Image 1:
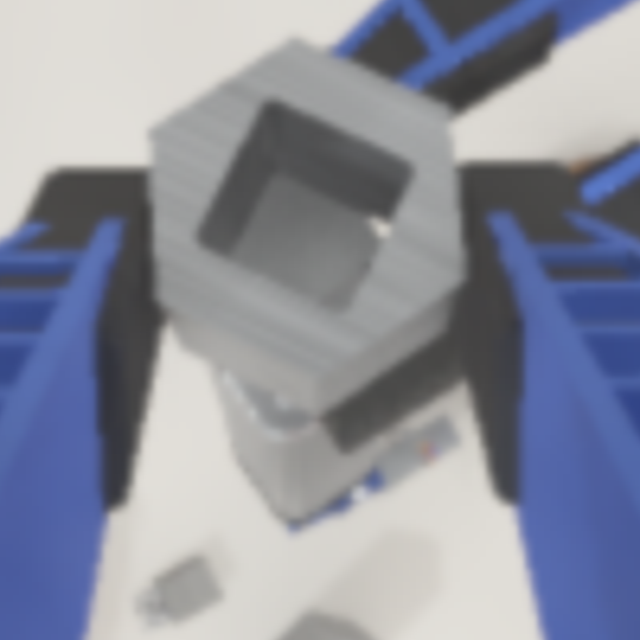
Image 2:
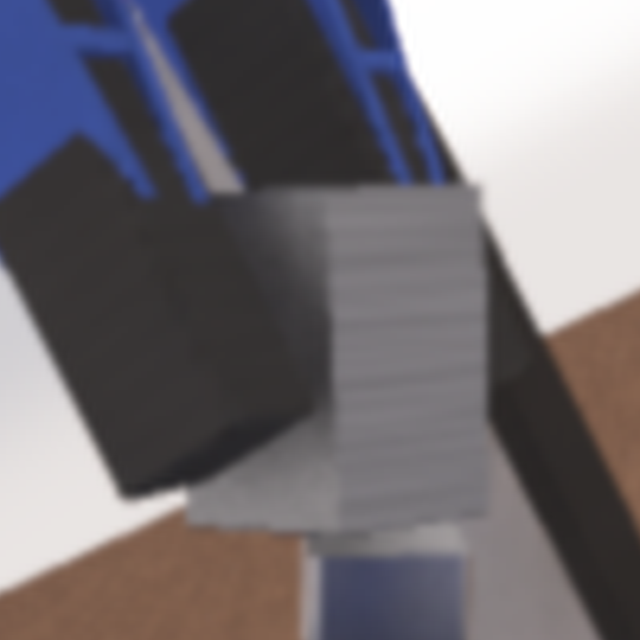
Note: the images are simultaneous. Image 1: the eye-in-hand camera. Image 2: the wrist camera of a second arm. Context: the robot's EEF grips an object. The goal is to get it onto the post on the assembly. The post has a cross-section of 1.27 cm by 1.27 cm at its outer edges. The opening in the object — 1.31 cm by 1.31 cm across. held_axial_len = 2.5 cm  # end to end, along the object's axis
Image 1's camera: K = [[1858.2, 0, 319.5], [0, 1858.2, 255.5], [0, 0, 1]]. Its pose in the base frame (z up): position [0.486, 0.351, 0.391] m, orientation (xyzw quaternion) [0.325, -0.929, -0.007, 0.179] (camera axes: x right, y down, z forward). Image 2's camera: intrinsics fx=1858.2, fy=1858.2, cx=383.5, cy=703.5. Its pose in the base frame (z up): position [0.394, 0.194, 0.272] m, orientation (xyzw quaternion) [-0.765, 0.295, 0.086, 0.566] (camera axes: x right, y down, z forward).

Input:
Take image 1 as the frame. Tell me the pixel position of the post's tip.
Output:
[293, 233]

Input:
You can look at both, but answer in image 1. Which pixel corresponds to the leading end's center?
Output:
[307, 266]

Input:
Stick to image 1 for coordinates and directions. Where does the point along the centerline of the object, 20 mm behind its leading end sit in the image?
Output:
[305, 218]

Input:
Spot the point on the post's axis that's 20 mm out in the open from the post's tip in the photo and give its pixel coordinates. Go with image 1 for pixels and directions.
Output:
[290, 171]

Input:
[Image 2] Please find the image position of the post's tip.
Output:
[384, 538]

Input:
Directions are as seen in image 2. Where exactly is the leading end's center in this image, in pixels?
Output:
[337, 508]

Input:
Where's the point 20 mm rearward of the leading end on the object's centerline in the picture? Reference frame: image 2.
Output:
[327, 253]

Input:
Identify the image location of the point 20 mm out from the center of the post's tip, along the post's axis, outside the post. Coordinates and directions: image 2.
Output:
[384, 285]

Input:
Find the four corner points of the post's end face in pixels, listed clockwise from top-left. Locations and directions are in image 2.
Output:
[303, 524], [454, 522], [471, 554], [308, 556]

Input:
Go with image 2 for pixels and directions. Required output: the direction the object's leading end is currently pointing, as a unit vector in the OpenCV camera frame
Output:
[0.03, 0.96, 0.27]

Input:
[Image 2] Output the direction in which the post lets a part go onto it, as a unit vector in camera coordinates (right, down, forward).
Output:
[0.00, 0.96, 0.29]

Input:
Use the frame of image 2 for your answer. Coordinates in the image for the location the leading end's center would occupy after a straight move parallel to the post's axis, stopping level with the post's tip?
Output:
[337, 536]

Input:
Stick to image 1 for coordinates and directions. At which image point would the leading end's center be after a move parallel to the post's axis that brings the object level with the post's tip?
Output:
[307, 272]

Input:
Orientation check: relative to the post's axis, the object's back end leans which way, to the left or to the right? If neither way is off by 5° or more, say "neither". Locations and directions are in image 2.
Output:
neither

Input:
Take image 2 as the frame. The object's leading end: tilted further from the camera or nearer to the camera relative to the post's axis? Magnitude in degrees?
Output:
nearer, 1.3°

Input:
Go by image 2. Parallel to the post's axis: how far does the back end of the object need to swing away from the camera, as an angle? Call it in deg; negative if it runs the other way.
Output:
-1.3

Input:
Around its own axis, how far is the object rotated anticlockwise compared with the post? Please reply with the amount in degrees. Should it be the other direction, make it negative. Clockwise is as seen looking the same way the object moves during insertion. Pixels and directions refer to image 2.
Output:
28.4

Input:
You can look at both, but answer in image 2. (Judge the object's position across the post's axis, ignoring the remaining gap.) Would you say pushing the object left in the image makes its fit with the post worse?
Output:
Yes

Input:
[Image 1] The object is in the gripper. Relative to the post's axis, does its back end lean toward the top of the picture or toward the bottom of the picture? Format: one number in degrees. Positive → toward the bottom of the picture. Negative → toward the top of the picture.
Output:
2.3
